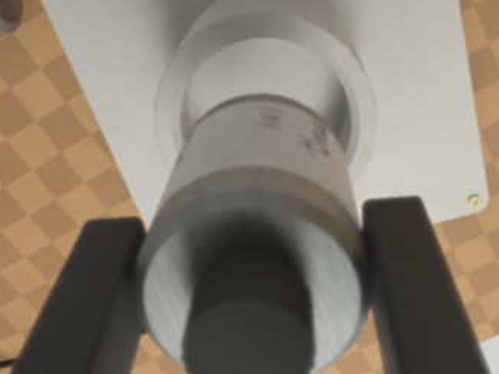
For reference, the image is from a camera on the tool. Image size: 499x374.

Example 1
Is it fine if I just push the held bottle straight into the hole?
Yes. It's lined up and straight, so push it straight in.
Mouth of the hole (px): [265, 129]
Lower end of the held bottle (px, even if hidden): [262, 173]
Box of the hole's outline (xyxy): [179, 40, 351, 207]
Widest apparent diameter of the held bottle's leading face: 149 px
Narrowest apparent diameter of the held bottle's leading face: 138 px
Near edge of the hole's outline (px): [271, 40]
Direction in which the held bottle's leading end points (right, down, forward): [0.00, -0.51, 0.86]
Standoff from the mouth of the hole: 30 mm
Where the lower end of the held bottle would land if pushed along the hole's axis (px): [265, 128]
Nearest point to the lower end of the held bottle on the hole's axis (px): [263, 174]
